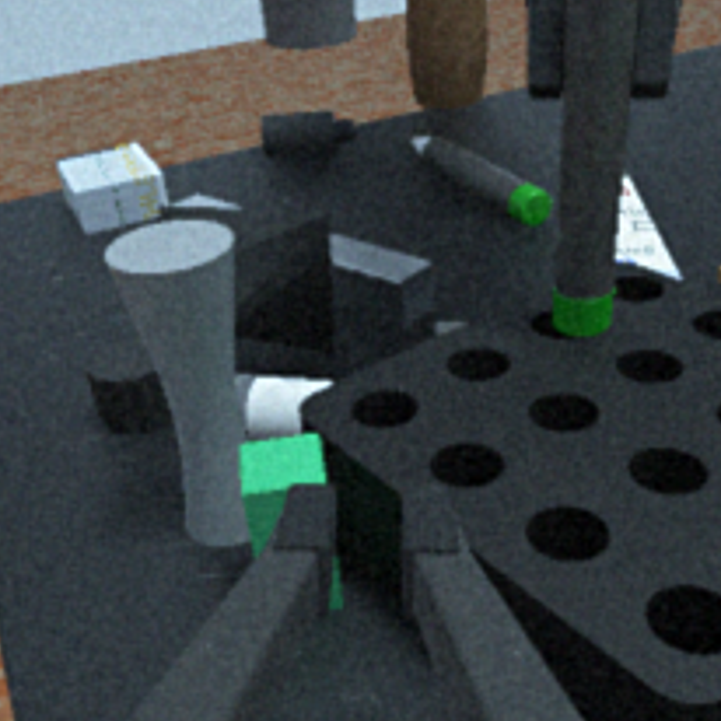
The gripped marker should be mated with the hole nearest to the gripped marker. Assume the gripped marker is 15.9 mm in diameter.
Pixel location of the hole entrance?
[561, 324]
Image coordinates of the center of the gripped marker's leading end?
[581, 324]
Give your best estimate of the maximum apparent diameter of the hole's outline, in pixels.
62 px
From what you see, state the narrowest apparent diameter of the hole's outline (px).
30 px
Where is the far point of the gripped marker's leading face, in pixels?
[581, 312]
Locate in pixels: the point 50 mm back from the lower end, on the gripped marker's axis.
[593, 144]
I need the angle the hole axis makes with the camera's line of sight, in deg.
61 degrees
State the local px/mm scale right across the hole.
3.6
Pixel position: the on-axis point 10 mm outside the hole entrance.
[562, 291]
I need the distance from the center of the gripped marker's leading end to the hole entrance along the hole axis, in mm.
0.2 mm
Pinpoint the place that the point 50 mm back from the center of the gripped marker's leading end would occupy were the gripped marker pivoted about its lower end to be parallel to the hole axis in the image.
[593, 144]
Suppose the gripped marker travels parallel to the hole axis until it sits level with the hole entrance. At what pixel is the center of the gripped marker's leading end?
[581, 325]
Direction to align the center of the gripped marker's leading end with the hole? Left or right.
Left
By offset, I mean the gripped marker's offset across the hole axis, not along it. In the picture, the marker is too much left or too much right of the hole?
Too much right
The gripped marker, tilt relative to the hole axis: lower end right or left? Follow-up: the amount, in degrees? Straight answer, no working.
0 degrees
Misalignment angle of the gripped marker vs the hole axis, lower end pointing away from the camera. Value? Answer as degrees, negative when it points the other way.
0
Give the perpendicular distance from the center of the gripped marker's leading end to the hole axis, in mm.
5.5 mm
